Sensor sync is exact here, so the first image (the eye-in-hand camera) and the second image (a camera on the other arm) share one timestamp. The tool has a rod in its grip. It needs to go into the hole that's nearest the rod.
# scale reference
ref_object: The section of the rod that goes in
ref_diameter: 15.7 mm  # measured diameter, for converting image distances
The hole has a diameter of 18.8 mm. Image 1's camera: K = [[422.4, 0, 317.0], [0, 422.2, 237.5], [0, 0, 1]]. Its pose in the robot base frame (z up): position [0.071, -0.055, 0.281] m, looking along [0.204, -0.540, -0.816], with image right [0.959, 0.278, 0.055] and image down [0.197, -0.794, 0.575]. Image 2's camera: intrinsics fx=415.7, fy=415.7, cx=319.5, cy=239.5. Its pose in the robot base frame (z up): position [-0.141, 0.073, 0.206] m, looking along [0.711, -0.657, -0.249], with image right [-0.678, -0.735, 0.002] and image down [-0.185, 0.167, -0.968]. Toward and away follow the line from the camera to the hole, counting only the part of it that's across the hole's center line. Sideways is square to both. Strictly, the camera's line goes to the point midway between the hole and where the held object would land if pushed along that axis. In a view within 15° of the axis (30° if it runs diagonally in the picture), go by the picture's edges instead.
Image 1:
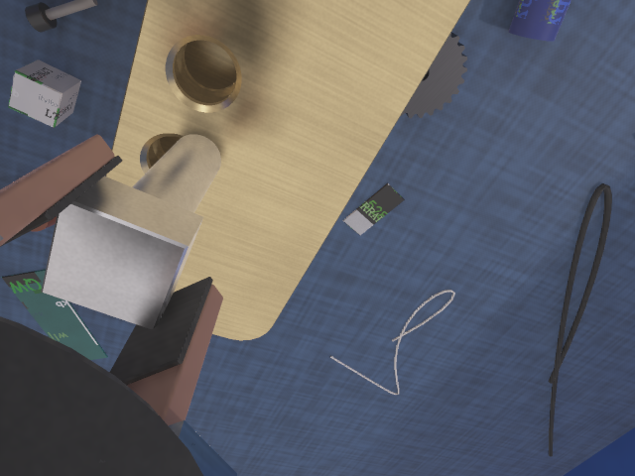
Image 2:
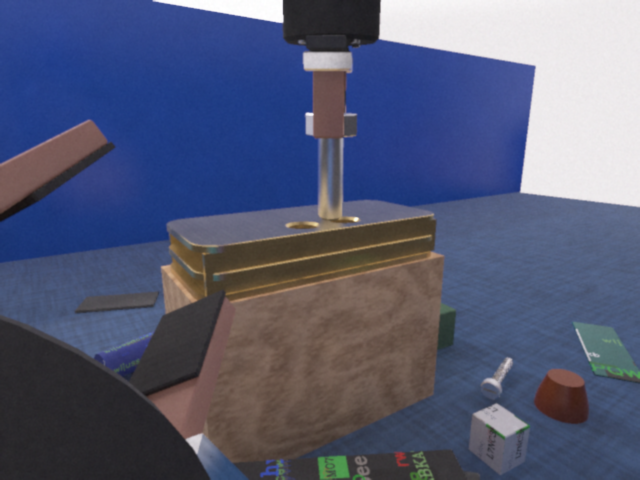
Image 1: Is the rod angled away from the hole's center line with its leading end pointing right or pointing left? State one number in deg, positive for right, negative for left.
6
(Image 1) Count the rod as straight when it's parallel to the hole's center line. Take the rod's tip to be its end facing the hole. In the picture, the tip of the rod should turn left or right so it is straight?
left
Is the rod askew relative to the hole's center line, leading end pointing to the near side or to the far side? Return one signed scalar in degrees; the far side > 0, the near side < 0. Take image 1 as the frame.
3
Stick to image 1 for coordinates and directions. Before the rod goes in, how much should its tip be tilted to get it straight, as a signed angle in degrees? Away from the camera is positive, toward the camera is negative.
-3°
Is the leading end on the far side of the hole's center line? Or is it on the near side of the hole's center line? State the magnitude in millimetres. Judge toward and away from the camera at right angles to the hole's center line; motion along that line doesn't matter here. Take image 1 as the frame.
near side, 7 mm
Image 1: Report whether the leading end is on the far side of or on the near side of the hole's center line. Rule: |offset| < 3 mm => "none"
near side
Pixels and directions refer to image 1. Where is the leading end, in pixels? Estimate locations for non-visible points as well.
[198, 156]
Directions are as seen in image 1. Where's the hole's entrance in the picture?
[174, 164]
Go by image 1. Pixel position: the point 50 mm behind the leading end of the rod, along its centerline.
[144, 227]
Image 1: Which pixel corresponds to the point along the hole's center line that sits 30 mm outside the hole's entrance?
[150, 212]
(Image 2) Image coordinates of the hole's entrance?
[343, 219]
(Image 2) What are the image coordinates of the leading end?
[330, 218]
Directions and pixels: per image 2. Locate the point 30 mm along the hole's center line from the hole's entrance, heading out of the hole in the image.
[344, 174]
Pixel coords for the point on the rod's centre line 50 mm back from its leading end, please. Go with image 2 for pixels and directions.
[330, 142]
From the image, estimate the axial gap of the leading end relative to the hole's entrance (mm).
1 mm
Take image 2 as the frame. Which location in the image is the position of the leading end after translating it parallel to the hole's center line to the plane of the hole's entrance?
[330, 219]
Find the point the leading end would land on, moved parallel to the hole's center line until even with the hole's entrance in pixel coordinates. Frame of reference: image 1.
[198, 155]
